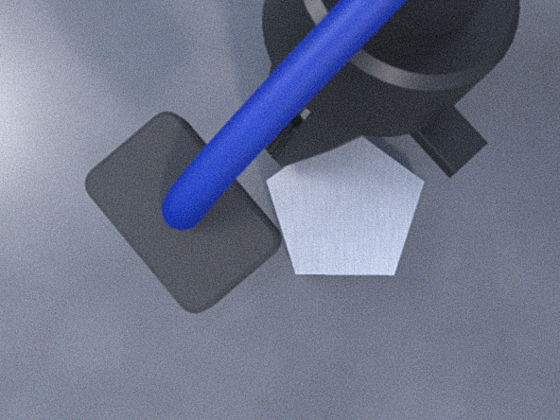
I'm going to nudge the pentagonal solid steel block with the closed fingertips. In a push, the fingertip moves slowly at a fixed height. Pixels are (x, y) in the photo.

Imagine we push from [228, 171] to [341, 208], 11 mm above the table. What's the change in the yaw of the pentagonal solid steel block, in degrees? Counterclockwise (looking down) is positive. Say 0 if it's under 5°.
0

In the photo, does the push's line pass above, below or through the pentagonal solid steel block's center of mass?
Through it

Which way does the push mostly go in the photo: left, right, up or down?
right
